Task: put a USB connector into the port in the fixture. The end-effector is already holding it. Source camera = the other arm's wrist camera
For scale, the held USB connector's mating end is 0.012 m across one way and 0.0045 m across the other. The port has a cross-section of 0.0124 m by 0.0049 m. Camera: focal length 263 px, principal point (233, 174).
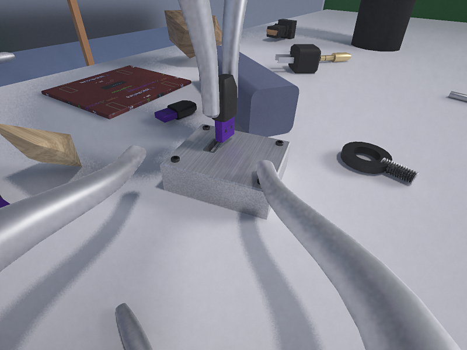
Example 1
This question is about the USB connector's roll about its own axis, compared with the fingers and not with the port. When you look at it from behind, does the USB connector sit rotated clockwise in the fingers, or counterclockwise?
clockwise

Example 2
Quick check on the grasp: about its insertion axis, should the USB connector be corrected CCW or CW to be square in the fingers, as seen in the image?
CCW

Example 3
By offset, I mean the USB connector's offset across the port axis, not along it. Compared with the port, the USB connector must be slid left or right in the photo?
Left

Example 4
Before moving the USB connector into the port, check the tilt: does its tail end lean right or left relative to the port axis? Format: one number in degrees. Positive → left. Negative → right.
1.9

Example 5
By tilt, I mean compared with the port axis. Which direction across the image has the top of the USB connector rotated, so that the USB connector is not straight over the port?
Left

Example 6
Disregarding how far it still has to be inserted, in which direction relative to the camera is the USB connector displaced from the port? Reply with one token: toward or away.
away

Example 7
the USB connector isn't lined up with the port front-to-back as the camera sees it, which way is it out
back, away from the camera

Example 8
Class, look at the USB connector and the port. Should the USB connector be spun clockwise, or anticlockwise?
anticlockwise

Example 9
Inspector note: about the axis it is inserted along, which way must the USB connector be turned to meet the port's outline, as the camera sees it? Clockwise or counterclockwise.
counterclockwise

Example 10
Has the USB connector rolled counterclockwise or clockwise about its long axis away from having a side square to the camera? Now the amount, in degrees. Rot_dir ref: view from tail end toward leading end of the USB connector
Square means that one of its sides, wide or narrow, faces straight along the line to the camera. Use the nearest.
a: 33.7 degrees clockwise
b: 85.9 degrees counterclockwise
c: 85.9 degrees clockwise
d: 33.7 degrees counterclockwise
a

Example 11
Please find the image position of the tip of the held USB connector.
(225, 137)

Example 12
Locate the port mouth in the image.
(213, 145)

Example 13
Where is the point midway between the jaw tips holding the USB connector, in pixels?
(221, 108)

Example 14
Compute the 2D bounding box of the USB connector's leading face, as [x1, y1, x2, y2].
[215, 132, 234, 143]

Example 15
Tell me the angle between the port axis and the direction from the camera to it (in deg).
58.5

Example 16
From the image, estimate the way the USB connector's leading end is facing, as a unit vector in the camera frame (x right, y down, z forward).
[0.01, 0.81, 0.58]

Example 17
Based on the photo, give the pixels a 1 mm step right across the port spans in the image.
1.9

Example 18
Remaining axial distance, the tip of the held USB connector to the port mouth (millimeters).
3.1 mm

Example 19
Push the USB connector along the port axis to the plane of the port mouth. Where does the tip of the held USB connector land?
(225, 142)

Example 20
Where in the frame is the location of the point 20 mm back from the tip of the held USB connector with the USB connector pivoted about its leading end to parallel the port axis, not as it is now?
(225, 101)

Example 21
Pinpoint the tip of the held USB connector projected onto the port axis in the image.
(213, 140)

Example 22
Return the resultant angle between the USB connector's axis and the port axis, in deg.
3.0
